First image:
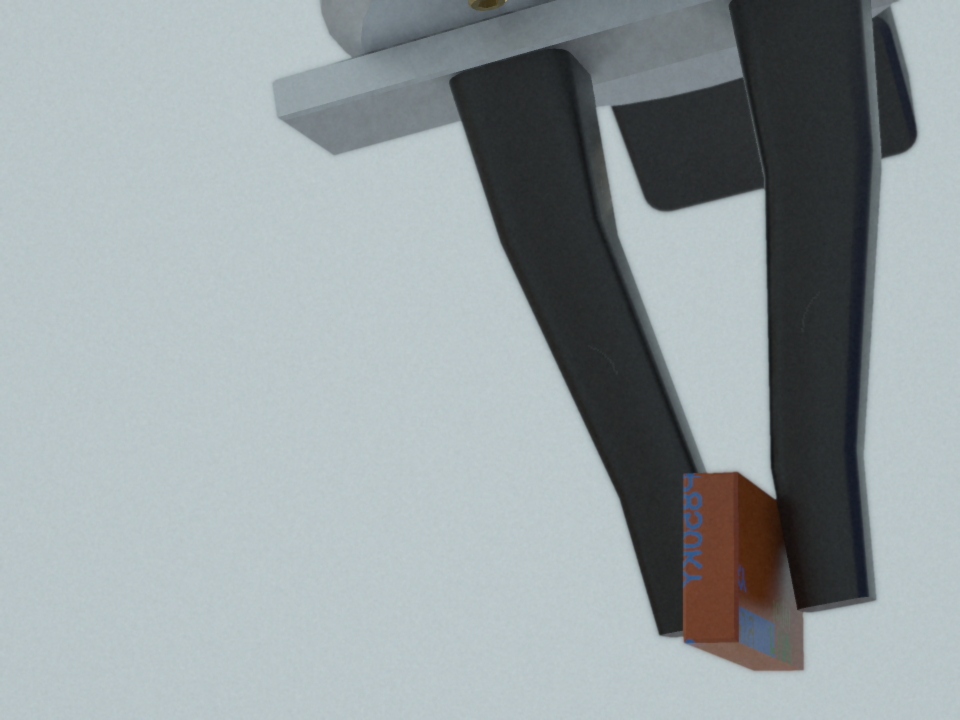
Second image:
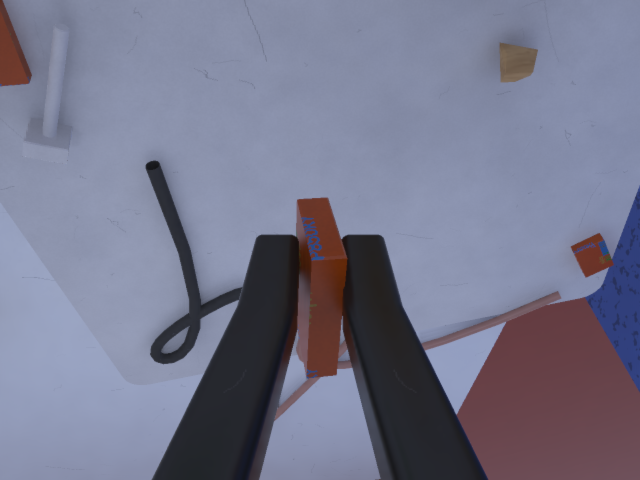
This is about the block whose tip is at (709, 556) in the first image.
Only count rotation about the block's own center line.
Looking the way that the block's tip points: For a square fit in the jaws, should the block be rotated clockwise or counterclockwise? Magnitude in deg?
10° clockwise
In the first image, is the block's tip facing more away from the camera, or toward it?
toward
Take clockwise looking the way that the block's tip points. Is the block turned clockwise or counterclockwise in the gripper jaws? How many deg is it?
10° counterclockwise
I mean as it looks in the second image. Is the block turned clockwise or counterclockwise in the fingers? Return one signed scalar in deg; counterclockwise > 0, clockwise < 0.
10
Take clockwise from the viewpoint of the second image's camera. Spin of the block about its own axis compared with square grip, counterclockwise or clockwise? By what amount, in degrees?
10° counterclockwise
